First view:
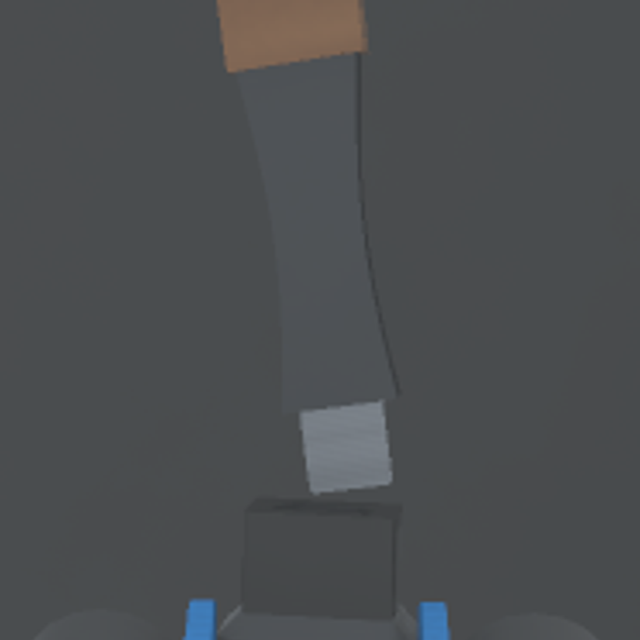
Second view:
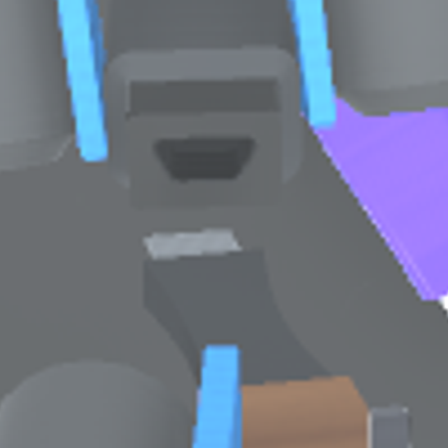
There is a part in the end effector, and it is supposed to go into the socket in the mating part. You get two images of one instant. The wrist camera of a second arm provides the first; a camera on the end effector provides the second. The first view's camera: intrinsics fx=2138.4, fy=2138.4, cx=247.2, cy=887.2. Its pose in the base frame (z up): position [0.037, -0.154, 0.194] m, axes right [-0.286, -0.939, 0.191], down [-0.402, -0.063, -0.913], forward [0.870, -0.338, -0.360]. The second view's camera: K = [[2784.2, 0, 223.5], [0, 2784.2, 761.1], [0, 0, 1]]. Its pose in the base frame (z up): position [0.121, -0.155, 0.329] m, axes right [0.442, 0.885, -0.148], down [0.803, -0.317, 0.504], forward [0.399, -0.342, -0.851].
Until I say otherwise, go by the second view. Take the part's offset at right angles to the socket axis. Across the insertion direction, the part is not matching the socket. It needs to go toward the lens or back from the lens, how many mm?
Toward the lens, 5.2 mm.

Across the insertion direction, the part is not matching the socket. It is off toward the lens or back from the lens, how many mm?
Back from the lens, 5.2 mm.

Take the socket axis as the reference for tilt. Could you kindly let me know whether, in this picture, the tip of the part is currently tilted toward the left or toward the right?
The tip is tilted toward the left.

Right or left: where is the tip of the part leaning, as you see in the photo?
left
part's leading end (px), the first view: (352, 487)
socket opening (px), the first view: (324, 507)
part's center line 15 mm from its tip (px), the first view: (321, 241)
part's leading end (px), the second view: (187, 247)
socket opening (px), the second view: (204, 160)
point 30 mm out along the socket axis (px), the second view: (212, 360)
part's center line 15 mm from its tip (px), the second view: (235, 341)
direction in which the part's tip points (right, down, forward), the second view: [-0.19, -0.51, 0.84]
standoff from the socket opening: 0.6 mm
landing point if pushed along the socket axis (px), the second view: (187, 243)
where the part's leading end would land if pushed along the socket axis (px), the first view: (352, 496)

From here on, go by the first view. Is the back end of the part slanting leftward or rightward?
It slants leftward.

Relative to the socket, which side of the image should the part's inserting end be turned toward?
Left

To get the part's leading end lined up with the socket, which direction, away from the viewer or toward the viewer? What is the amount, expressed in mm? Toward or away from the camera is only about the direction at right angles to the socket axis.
5.1 mm toward
